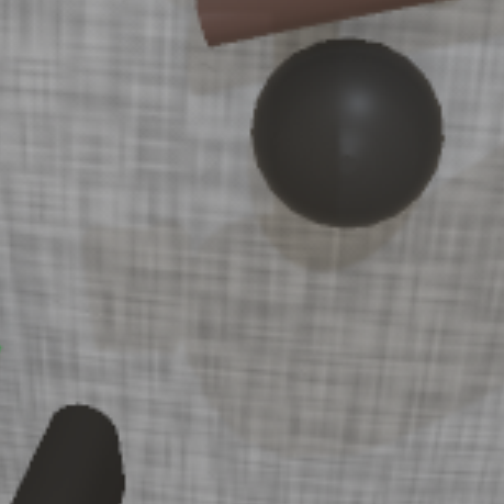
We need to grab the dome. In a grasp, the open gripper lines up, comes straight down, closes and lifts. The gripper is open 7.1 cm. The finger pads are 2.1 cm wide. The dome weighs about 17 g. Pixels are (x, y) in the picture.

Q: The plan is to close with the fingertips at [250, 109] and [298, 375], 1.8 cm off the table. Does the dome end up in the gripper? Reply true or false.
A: false
